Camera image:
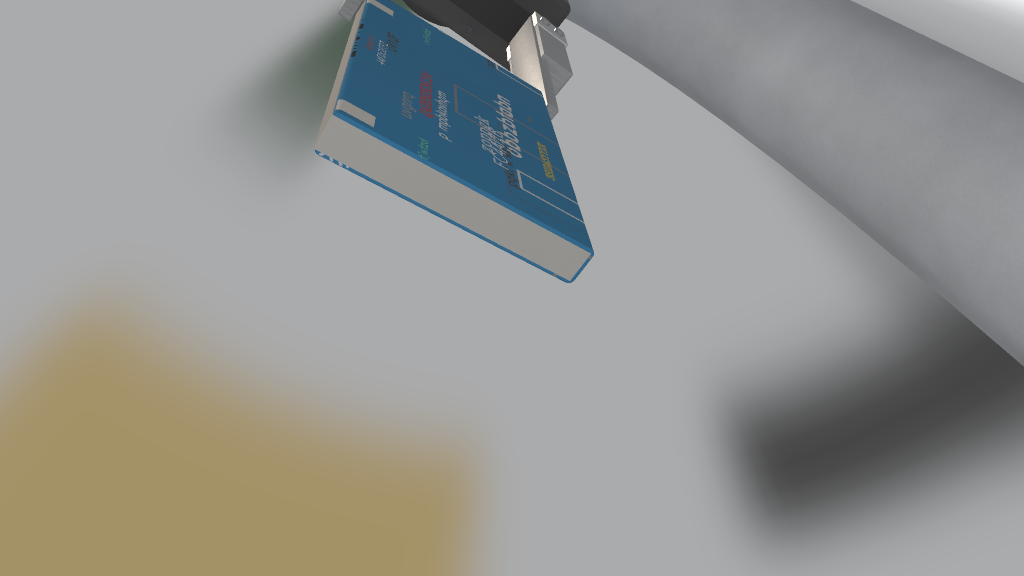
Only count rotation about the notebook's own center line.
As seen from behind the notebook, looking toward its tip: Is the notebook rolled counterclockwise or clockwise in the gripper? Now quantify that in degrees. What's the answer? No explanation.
4 degrees clockwise
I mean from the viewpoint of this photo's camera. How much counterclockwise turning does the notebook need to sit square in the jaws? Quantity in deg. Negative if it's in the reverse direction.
-4
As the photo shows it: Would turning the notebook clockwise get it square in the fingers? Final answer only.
Yes
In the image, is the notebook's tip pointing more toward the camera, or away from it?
Toward
